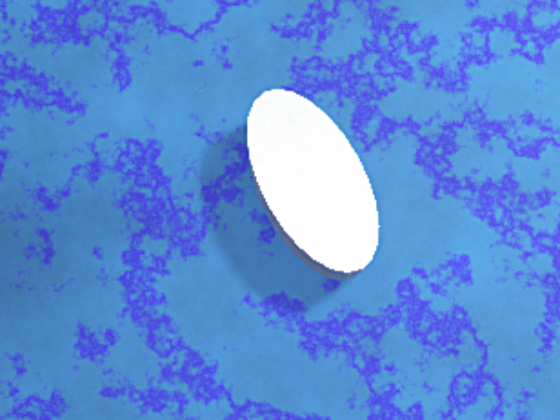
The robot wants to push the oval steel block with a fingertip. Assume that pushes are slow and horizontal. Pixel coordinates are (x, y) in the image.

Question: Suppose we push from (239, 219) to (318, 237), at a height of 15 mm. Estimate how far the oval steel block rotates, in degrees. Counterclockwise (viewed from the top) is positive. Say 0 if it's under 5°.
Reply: 32
